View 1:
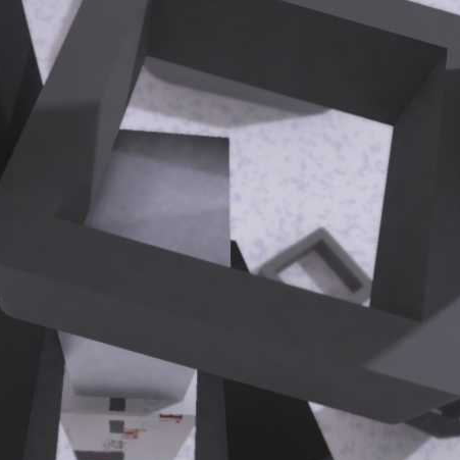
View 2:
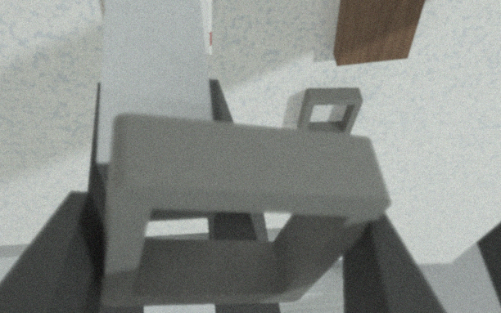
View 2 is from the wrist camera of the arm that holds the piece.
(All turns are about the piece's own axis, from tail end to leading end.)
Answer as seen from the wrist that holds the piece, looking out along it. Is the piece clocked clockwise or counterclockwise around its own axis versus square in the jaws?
Clockwise
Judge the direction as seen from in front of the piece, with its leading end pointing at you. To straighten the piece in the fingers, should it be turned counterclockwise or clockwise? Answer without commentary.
Clockwise
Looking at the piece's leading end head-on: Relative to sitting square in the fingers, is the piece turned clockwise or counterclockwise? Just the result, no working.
Counterclockwise
